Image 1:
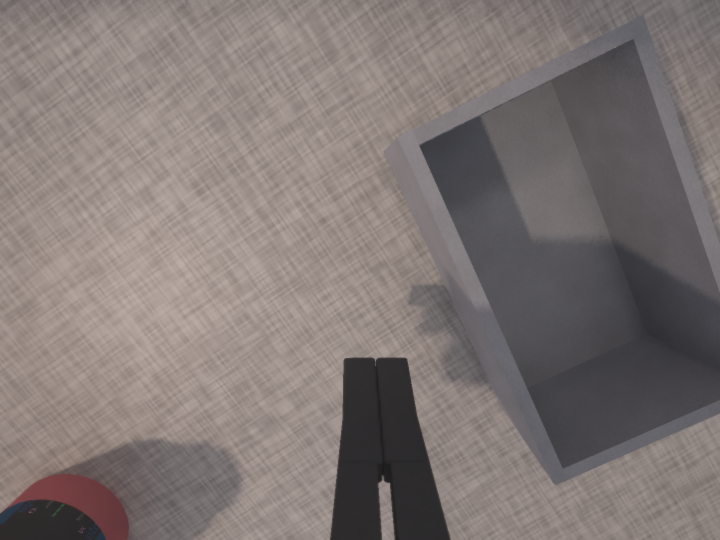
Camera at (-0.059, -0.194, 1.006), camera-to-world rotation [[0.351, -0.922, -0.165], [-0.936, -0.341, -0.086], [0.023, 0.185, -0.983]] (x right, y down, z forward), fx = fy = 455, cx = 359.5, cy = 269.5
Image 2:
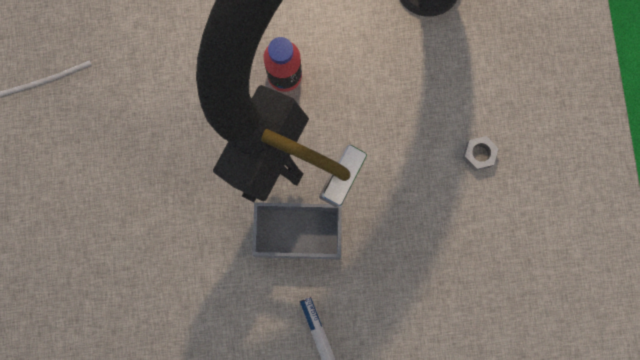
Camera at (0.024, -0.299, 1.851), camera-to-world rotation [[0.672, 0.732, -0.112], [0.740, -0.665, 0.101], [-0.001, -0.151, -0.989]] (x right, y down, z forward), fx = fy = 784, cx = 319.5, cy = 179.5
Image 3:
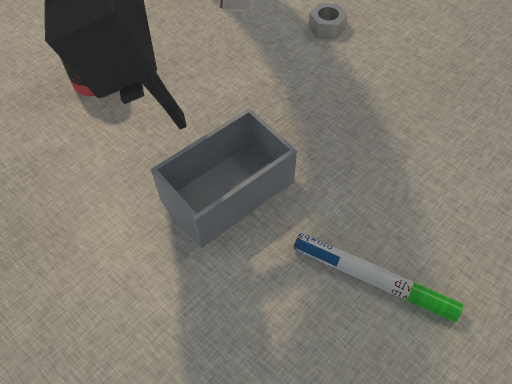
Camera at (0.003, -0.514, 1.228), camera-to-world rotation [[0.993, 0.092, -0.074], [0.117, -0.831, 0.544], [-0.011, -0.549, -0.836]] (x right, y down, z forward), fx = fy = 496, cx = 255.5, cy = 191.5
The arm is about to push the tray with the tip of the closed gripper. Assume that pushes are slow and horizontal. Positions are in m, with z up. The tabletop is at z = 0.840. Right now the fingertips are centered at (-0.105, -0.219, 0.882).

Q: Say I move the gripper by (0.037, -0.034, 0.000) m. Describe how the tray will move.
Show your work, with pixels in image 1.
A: The push goes from (375, 366) to (536, 288).
In image 1, it goes mostly right.
The center of mass is at (547, 255). Projected to the push's height, it's at (582, 268).
The push's line passes through the center of mass.
Pushing right, through the center of mass, slides it with almost no turn.
Answer: It slides along with almost no turn.

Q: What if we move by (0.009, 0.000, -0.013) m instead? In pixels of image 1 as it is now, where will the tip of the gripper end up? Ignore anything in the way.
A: (383, 325)
